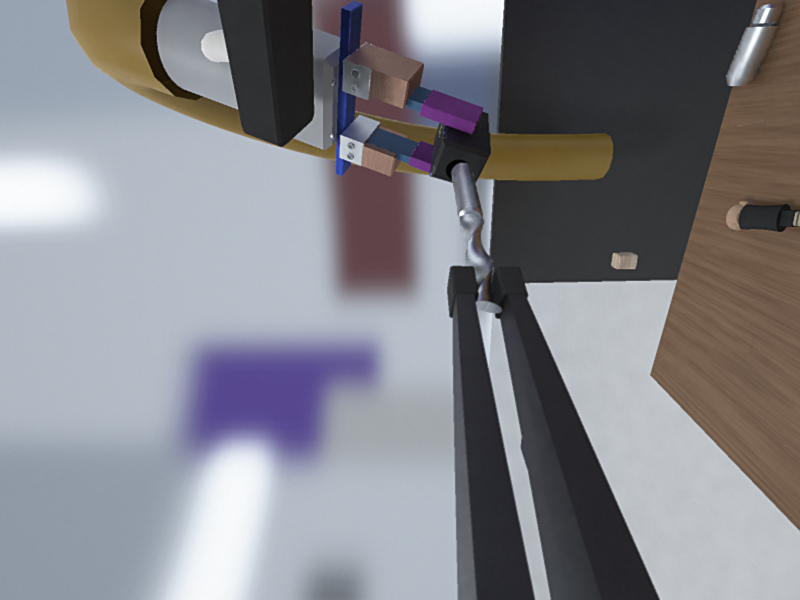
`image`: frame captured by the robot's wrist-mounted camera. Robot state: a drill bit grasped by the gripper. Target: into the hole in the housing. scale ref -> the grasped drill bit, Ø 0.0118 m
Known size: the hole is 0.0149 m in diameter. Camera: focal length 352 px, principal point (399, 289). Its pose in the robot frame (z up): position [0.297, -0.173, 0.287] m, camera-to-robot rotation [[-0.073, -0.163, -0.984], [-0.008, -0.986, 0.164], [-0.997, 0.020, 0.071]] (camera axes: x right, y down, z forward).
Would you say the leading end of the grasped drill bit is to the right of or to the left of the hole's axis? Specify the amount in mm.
Right, 2.3 mm
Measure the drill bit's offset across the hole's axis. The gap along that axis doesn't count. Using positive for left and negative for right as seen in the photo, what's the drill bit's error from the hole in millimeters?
-2.3 mm
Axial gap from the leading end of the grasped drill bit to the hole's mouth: 11.5 mm
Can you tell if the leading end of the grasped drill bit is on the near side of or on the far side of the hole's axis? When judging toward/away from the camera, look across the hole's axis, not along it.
Near side
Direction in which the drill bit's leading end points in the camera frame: [0.03, -0.72, 0.69]
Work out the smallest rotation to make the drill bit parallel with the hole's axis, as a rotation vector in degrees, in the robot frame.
[-6, -4, -7]
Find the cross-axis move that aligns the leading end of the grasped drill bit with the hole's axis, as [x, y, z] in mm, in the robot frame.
[-6.4, -3.1, 2.1]
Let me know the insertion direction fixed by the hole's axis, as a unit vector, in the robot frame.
[-0.46, 0.88, -0.11]
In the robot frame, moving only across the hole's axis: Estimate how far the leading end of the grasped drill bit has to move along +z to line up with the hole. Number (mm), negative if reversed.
2.1
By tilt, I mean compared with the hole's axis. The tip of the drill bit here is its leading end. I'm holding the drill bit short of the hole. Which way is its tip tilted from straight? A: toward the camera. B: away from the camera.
B
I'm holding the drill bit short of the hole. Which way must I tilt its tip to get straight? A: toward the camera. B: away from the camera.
A
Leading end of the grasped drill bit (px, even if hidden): (461, 171)
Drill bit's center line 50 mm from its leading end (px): (472, 224)
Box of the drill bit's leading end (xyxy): [453, 163, 470, 179]
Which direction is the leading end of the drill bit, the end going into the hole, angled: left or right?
left
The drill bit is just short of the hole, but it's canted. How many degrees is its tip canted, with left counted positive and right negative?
+7°
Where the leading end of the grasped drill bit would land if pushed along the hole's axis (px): (462, 159)
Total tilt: 9°
